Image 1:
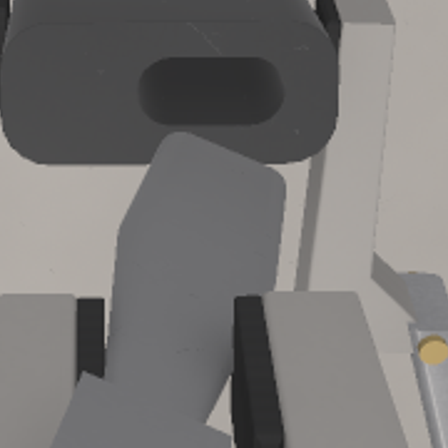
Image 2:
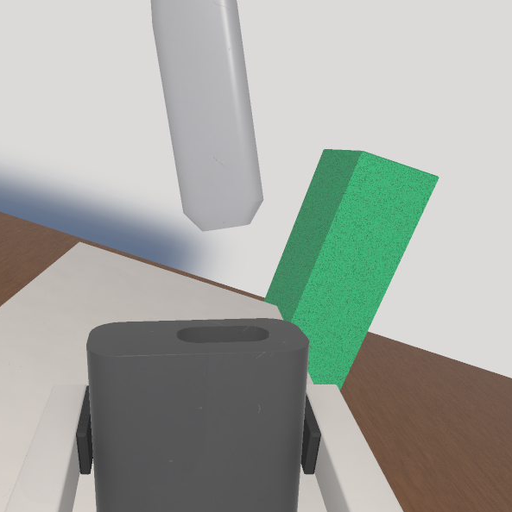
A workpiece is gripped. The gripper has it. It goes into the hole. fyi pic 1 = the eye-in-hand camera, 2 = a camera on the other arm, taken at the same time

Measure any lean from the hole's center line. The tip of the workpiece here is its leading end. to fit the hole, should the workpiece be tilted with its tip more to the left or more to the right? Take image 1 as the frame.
left
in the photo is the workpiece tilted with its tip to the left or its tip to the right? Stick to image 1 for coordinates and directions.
right
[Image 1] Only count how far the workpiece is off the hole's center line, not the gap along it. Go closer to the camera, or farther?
Closer.
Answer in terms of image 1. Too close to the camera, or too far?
Too far.
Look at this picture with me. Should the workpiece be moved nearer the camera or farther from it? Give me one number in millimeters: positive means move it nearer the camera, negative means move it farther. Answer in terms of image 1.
+1.8 mm
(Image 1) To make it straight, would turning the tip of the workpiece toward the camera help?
Yes
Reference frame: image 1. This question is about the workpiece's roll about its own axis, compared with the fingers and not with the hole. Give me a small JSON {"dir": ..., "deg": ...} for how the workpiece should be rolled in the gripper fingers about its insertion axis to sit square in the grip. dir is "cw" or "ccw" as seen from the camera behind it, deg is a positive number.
{"dir": "ccw", "deg": 22}
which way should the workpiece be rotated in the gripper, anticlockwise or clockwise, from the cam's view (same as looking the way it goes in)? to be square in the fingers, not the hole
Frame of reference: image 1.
anticlockwise
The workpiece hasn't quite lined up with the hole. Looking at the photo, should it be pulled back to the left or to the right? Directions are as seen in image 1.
It should be pulled back to the right.
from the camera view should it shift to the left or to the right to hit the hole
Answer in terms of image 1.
to the right
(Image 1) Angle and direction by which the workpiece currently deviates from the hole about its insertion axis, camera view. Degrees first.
21° clockwise
